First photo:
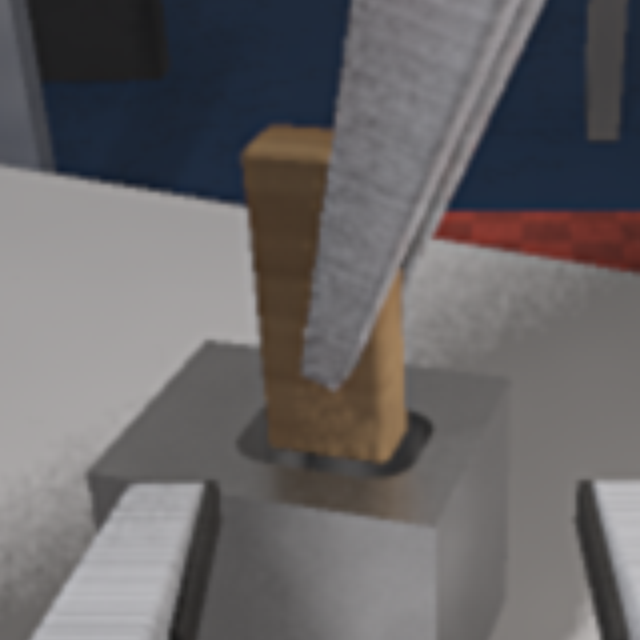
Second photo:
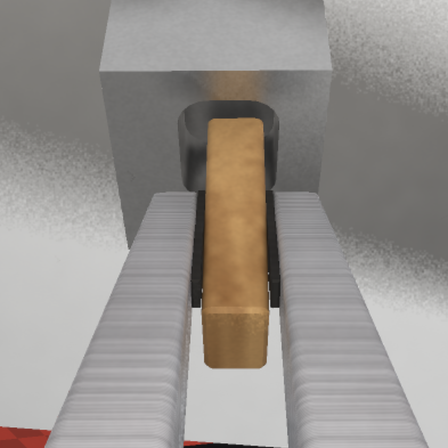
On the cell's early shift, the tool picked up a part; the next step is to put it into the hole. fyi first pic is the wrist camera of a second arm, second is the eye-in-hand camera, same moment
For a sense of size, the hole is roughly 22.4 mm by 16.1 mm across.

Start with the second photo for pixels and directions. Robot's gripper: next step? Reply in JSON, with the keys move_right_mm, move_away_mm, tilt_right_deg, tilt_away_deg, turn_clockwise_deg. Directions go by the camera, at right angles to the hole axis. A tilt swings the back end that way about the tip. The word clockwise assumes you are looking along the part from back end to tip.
{"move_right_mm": -1.1, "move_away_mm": 0.7, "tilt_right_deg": 0, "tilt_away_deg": 0, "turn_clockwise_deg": 0}
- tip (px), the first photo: x=337, y=439
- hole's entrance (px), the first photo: x=335, y=435
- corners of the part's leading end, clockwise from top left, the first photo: x=294, y=416, x=402, y=431, x=383, y=464, x=272, y=448
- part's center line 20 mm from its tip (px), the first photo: x=328, y=285
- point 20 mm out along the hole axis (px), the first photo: x=326, y=282
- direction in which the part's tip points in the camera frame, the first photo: [0.04, 0.82, 0.57]
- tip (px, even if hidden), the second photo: x=235, y=150
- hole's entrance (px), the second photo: x=228, y=152
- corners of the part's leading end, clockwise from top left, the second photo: x=211, y=118, x=259, y=118, x=257, y=179, x=213, y=179
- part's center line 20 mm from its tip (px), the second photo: x=235, y=246
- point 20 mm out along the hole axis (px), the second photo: x=228, y=248
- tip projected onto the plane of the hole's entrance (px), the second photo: x=235, y=149
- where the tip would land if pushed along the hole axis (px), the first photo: x=337, y=441
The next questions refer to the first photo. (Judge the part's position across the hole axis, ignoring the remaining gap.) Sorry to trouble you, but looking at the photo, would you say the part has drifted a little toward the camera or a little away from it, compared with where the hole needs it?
toward
